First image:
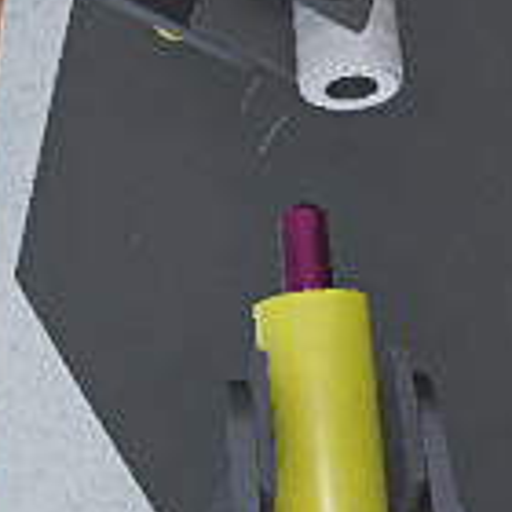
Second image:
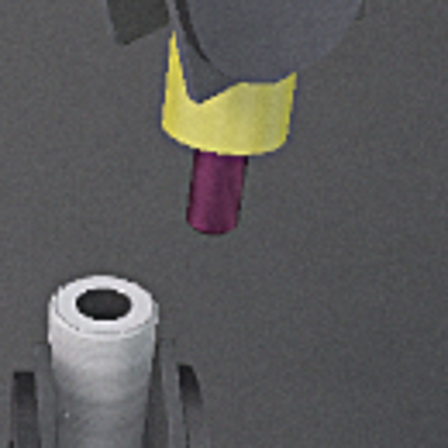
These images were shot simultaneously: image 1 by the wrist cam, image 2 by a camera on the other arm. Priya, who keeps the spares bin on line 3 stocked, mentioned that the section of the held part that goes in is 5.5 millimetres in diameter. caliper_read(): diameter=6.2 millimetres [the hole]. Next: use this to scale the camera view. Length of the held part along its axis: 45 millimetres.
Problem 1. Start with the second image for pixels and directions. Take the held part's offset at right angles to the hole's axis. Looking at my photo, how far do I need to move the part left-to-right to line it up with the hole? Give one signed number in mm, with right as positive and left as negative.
-10.5 mm
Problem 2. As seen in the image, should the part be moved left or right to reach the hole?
Left
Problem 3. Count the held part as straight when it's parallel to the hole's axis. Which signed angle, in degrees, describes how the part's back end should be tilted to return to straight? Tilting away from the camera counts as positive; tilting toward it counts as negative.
-4°
